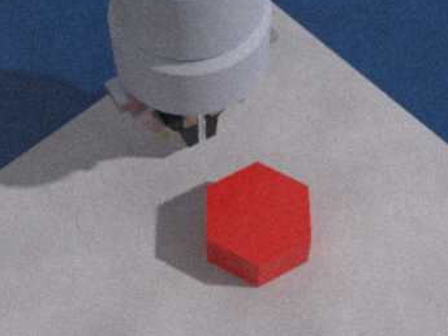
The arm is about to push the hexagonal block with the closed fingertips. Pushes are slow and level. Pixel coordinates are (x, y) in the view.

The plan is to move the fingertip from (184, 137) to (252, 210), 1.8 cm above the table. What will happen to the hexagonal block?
It slides along with almost no turn.
